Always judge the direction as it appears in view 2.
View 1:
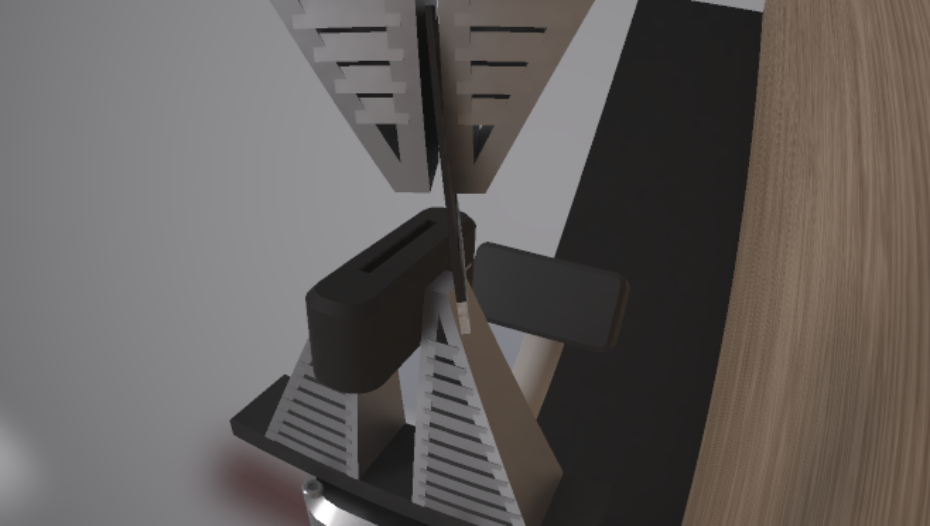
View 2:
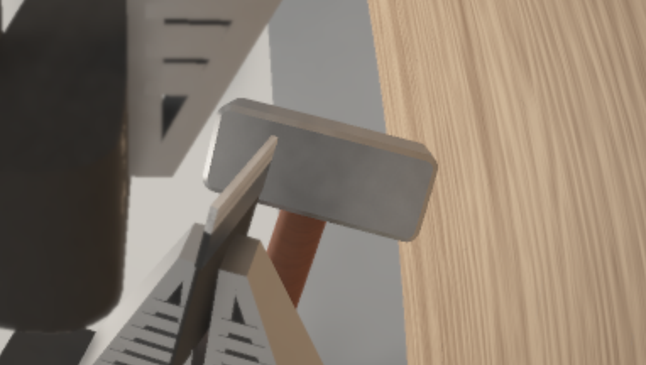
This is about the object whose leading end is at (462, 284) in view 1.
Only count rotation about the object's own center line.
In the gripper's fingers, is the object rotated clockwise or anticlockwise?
Clockwise
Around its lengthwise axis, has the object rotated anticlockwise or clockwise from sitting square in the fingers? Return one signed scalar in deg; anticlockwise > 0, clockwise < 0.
-7.0
